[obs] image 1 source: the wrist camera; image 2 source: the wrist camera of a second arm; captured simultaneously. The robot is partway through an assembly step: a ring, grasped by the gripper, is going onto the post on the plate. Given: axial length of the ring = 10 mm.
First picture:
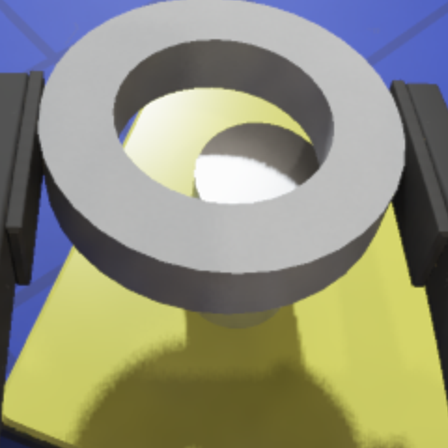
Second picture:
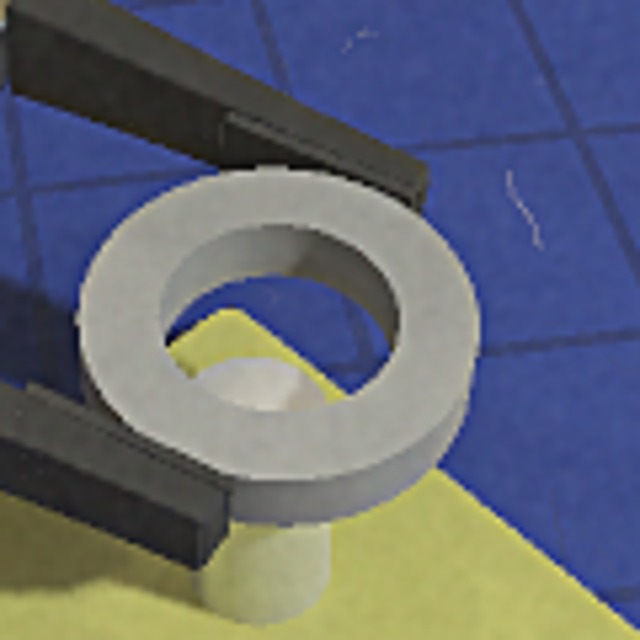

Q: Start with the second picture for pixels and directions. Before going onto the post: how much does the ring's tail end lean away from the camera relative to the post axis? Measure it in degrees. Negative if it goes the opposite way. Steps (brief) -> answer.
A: Leading end at (276, 364)
10 mm back along its center line: (279, 316)
If it were straight, that would be at (274, 314)
The difference has a component of 2.2 px toward the camera
At about 5.95 px/mm, that's 2.2 / 5.95 = 0.4 mm
Its tail end leans asin(0.4 / 10) = 2° that way, so its leading end points away from the camera
=> -2
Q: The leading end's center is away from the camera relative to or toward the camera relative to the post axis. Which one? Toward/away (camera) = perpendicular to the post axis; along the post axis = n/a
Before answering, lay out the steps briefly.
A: The second picture: leading end at (276, 364), post at (249, 417)
The first picture: leading end at (217, 161), post at (263, 176)
Let g be the gap along the axis, d the offset away from the second picture's camera, and s the offset to the right in the second picture
s ≈ 3.9 mm
In the second picture it looks 6.7 mm out along the axis: 0.62 g + 0.79 d - 0.01 s = 6.7
In the first picture it looks 0.3 mm out along the axis: 0.58 g - 0.59 d + 0.56 s = 0.3
Solving: g = 3.0 mm, d = 6.2 mm
=> away
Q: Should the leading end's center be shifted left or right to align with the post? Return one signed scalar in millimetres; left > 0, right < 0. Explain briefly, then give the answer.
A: Leading end at (276, 364), post at (249, 417)
Gap along the axis ≈ 3.1 mm
Pushed straight on, it lands at (277, 379)
Its miss has a component of 29.7 px right
Scale that way ≈ 7.64 px/mm
Offset = 29.7 / 7.64 = 3.9 mm
=> 3.9
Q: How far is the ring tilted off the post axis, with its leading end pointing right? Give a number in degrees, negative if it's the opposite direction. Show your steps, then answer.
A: Leading end at (276, 364)
10 mm back along its center line: (279, 316)
If it were straight, that would be at (274, 314)
The difference has a component of 5.3 px right
At about 7.91 px/mm, that's 5.3 / 7.91 = 0.7 mm
Its tail end leans asin(0.7 / 10) = 4° that way, so its leading end points left
=> -4
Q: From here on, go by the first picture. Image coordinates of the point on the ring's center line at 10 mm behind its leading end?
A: (224, 115)
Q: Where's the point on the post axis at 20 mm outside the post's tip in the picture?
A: (285, 89)
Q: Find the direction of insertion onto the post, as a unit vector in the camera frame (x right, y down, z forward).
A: [-0.01, 0.59, 0.81]
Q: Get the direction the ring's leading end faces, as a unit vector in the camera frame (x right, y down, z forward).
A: [-0.01, 0.65, 0.76]
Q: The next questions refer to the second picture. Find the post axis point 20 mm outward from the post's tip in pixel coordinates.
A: (242, 316)
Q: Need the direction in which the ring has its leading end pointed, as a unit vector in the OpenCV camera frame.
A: [0.01, 0.56, 0.83]
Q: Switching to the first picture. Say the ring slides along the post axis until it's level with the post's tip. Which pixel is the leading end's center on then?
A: (215, 173)
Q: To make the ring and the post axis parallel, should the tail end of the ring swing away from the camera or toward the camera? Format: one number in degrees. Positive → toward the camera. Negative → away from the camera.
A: 4
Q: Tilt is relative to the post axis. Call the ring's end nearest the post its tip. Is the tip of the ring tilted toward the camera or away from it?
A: toward
